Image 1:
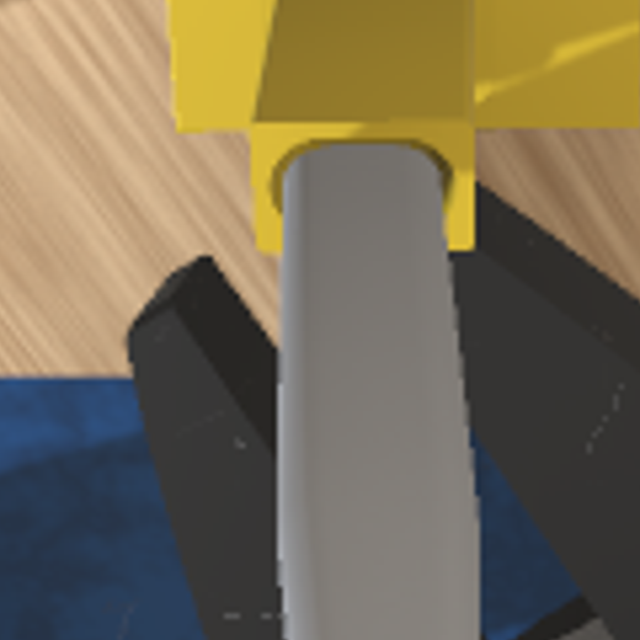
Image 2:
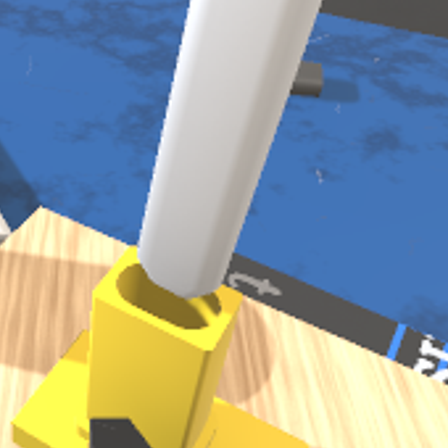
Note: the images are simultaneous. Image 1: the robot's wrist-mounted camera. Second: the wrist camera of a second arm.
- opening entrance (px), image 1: (362, 187)
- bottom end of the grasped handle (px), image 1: (360, 164)
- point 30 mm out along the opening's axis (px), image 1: (348, 357)
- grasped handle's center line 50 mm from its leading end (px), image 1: (374, 462)
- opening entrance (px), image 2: (167, 294)
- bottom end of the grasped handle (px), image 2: (174, 282)
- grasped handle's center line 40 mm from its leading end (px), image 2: (235, 65)
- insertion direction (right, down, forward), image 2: [0.00, 0.75, 0.66]
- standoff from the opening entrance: 0.4 mm
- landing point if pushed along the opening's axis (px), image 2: (174, 284)
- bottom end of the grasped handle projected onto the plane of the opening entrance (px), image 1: (361, 162)

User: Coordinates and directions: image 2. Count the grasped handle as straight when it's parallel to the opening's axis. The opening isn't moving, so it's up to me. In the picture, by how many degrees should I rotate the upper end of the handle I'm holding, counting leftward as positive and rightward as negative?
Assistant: 4°

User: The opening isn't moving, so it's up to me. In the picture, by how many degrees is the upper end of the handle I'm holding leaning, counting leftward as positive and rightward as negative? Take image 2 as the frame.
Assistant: -4°

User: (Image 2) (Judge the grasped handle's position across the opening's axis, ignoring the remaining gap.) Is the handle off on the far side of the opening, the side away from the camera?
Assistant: Yes

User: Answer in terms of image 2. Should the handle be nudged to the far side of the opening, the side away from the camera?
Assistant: No

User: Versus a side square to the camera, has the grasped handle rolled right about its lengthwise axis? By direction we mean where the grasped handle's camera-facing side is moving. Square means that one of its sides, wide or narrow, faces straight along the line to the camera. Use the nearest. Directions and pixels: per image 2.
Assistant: no

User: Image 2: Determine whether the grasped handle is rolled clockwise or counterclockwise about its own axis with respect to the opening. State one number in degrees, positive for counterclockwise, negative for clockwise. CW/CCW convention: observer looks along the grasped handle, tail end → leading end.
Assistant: 0

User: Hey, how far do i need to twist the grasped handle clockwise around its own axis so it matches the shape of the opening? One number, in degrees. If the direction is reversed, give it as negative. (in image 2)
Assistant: 0
